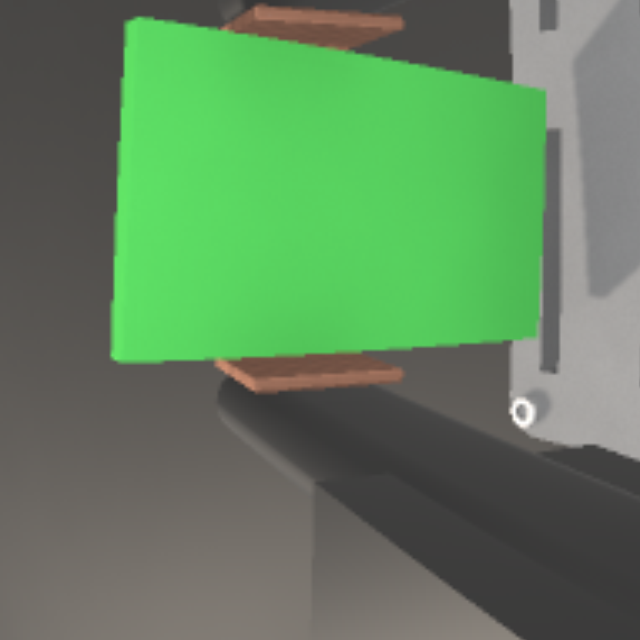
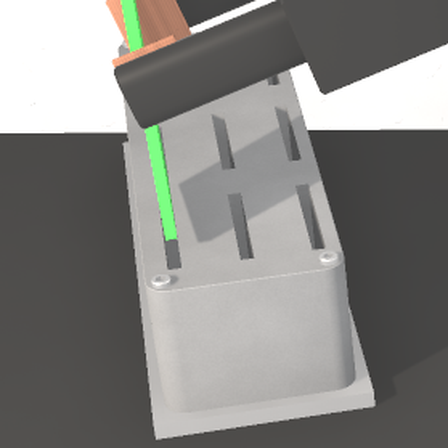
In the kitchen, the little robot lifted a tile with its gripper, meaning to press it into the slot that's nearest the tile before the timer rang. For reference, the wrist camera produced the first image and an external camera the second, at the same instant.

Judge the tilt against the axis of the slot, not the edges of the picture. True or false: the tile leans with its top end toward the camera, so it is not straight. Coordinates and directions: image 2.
False
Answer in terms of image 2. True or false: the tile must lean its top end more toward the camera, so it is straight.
True
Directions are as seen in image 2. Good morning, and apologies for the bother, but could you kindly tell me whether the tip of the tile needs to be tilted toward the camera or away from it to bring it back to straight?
Away
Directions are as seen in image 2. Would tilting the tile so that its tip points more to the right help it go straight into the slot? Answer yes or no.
no
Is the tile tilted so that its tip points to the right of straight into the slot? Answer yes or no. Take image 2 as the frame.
yes
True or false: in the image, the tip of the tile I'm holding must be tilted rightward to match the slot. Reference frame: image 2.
False
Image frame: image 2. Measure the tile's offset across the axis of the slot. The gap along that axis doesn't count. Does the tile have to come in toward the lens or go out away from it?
in
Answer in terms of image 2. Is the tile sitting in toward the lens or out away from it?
out
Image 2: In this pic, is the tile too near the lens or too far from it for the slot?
Too far
